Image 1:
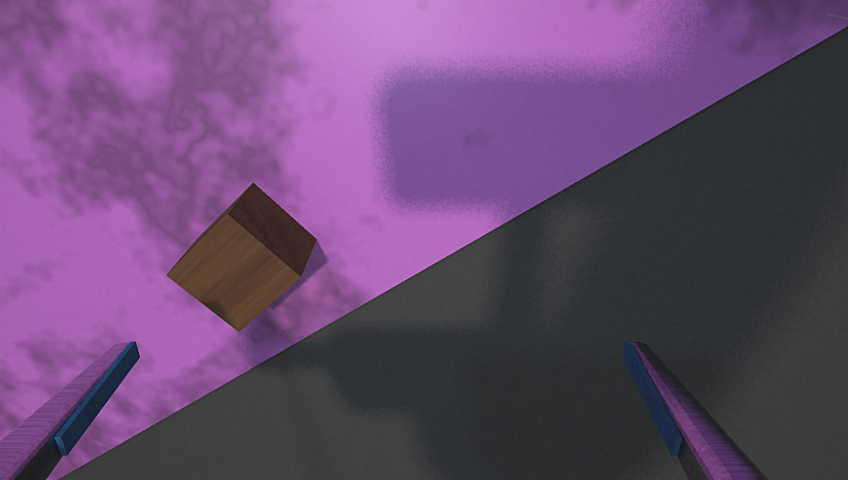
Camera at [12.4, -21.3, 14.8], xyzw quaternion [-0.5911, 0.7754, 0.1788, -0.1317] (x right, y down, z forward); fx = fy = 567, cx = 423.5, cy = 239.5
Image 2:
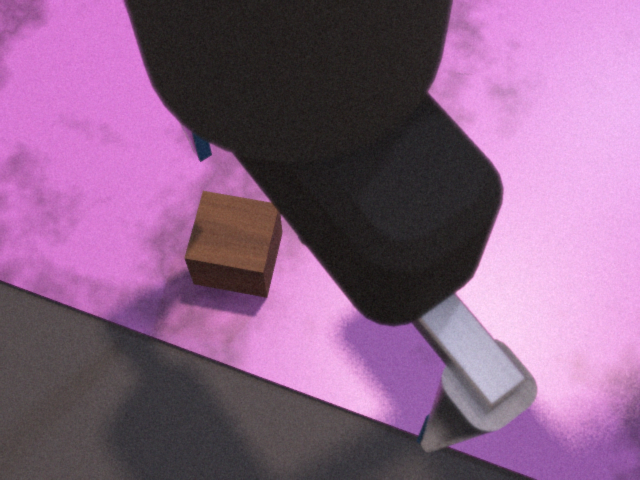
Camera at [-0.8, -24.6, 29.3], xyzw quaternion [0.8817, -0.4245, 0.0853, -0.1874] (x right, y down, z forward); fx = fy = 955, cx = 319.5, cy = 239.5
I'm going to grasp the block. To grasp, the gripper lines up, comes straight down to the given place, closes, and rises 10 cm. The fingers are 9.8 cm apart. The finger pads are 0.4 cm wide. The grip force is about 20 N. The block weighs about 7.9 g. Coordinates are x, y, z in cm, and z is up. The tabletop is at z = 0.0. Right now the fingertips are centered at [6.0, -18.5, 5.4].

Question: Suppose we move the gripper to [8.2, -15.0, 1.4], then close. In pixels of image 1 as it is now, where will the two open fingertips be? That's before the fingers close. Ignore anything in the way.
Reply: [47, 216] and [426, 215]

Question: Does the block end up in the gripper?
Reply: No
